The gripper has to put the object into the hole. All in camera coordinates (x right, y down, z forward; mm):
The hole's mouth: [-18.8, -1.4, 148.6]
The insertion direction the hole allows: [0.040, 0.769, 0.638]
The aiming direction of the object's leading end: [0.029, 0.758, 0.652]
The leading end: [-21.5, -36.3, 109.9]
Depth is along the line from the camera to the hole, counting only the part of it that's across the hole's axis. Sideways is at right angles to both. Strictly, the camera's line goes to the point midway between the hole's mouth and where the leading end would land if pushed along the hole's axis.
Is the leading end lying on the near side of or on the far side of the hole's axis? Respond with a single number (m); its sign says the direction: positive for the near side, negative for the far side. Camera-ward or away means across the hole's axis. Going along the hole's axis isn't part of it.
0.0073
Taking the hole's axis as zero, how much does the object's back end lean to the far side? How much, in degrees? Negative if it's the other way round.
-1
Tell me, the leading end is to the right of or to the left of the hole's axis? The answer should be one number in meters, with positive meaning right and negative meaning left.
-0.0021
